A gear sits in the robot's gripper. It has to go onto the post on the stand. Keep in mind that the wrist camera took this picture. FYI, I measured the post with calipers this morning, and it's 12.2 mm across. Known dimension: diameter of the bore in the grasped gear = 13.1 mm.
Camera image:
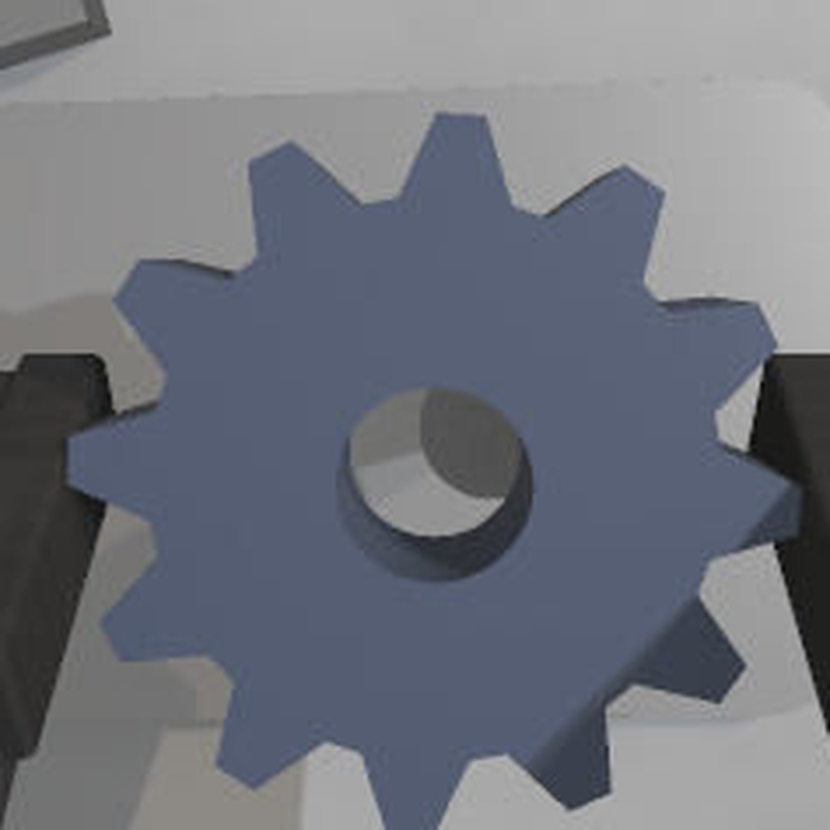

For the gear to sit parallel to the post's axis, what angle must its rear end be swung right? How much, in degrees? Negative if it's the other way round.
-3
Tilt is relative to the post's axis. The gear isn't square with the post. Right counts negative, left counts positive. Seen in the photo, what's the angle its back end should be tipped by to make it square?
3°
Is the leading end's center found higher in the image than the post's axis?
no
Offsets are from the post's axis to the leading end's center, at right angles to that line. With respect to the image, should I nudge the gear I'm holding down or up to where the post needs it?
up
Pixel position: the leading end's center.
(434, 453)
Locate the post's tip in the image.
(491, 427)
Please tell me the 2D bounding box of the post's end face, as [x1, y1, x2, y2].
[419, 355, 564, 499]
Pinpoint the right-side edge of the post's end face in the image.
(565, 428)
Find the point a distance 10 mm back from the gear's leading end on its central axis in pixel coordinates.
(434, 475)
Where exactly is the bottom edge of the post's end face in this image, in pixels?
(491, 499)
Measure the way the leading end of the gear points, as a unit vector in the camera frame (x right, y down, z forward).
[0.00, -0.11, 0.99]
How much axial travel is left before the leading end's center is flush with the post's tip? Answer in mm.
Unclear from nearly end-on: roughly 7 to 19 mm. A look from the side would settle it.
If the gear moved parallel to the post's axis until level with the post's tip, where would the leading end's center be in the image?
(441, 436)
